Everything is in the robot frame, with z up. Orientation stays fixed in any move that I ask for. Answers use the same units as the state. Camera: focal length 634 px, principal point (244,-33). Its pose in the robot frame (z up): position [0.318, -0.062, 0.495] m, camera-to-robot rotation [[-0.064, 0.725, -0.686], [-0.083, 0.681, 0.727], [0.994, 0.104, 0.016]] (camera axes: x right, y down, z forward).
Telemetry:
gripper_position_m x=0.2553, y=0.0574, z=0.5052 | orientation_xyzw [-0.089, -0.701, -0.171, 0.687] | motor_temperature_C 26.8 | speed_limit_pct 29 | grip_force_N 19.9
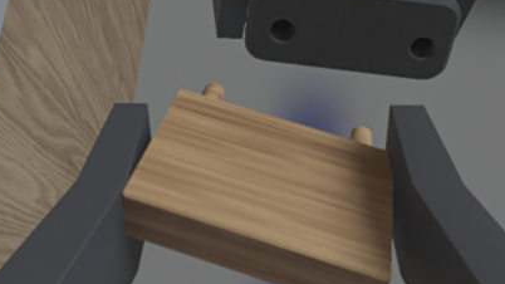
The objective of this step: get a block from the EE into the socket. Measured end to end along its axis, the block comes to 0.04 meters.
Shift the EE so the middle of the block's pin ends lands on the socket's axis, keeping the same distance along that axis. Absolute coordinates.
x=0.2513, y=0.0472, z=0.5199
